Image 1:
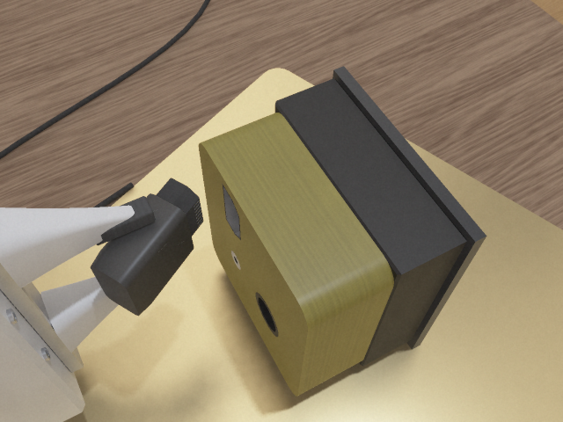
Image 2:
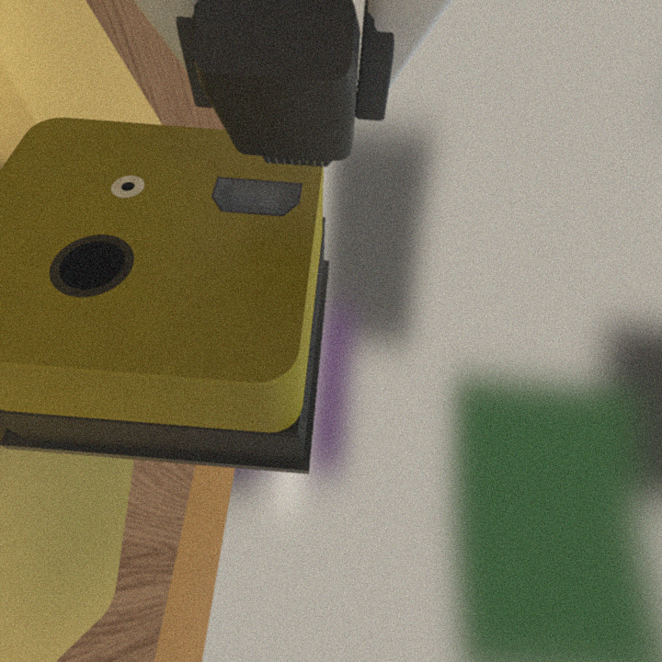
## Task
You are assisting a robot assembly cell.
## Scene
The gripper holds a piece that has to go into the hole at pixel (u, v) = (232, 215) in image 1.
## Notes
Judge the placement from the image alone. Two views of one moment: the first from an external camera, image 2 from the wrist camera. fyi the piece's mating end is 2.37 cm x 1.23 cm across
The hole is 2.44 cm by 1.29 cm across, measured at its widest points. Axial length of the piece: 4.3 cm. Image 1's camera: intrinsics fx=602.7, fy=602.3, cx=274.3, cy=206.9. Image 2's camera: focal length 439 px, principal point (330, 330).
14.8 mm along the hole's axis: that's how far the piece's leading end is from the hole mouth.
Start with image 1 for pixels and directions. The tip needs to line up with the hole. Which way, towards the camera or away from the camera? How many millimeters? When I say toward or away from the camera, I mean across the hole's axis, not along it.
Away, 7.4 mm

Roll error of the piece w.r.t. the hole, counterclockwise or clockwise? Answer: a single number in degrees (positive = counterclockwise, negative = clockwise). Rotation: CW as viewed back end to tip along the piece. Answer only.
0

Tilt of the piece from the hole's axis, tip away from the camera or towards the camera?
Away

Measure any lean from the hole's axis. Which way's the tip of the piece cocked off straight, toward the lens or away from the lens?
Away
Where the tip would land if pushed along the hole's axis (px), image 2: (299, 186)
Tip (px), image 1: (188, 202)
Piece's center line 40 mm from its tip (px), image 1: (121, 284)
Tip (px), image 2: (298, 142)
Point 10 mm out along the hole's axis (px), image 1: (209, 225)

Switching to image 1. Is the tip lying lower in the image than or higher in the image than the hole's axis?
Higher
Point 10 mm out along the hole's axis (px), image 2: (252, 168)
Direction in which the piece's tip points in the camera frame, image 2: [0.02, 0.01, 1.00]
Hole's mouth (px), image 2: (256, 196)
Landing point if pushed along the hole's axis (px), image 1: (224, 187)

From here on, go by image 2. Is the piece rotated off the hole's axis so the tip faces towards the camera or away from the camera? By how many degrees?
Away, 30°

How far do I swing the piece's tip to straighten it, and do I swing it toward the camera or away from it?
30°, toward the camera
